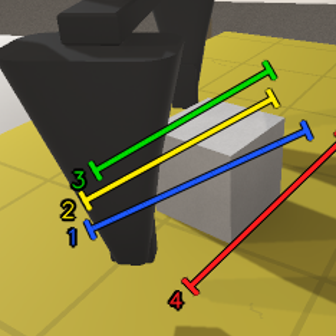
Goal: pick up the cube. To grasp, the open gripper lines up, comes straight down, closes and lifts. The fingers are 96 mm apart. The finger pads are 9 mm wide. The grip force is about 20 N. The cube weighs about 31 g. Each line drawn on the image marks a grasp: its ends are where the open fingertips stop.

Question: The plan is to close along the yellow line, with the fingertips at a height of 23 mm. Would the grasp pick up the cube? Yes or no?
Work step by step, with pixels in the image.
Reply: Open fingertips: [85, 200] and [272, 98]
Way in: clear.
The fingers overlap it by 9 mm from their tips.
Width at the pads: 32 mm
Once gripped, the pads press on it head-on.
Weight: about 31 g
Center of mass: [218, 165], 10 mm horizontally from the middle of where it's gripped
The pads can hold that.
Answer: Yes
